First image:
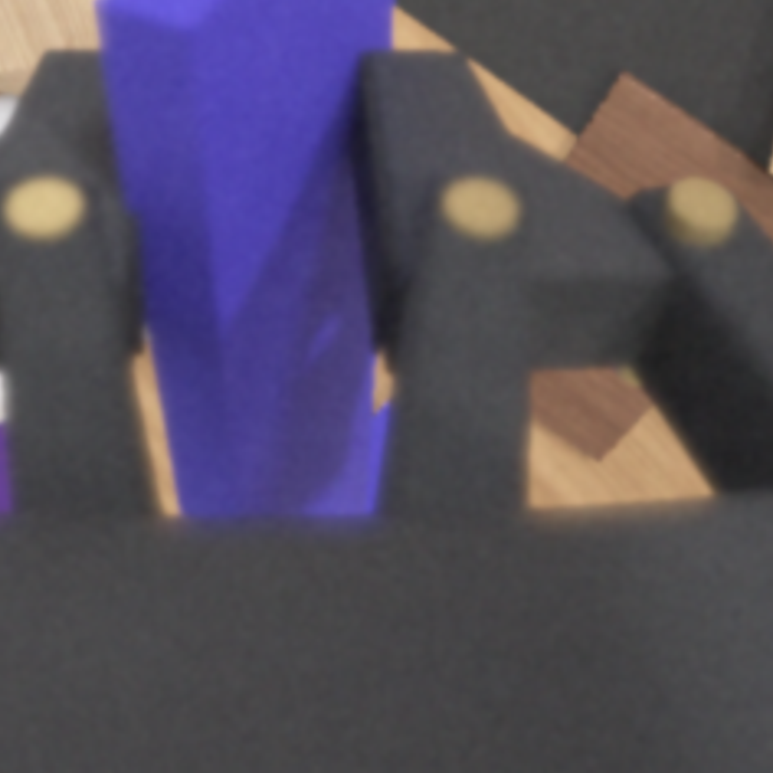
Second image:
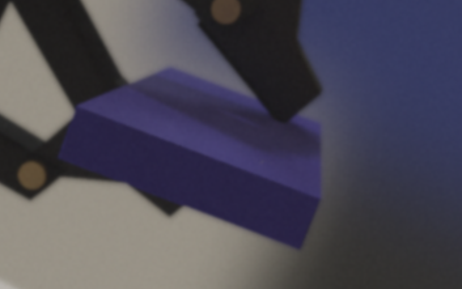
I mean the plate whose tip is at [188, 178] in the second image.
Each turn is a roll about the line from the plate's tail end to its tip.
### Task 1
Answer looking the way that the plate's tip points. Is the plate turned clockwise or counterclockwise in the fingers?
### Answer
Clockwise
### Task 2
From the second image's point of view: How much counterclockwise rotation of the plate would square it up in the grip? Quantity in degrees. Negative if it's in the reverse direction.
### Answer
-30
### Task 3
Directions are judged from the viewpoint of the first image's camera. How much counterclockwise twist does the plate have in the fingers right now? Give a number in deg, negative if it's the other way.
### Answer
-30
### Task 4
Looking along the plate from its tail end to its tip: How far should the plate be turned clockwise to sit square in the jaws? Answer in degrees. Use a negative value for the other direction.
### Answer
-30
